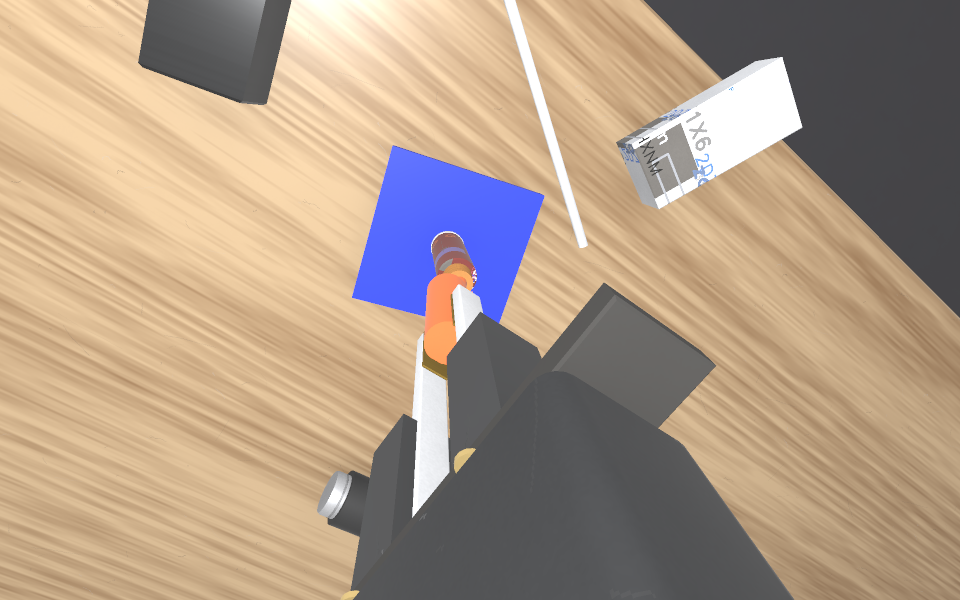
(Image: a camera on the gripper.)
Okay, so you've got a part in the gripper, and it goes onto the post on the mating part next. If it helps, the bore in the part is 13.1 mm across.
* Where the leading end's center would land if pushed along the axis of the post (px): (446, 290)

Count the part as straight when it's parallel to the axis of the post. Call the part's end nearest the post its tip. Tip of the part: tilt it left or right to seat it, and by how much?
Left by 5°

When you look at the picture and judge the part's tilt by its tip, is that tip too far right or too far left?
The tip is too far right.

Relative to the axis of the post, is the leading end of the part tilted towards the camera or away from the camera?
Towards

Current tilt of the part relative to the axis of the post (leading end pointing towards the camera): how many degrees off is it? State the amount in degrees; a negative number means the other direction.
4

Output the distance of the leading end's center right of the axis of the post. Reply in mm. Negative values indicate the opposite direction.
-6
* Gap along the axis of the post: 2 mm
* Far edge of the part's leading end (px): (451, 309)
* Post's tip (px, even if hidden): (460, 288)
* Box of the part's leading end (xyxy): [427, 273, 466, 309]
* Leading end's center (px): (446, 291)
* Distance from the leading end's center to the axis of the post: 6 mm
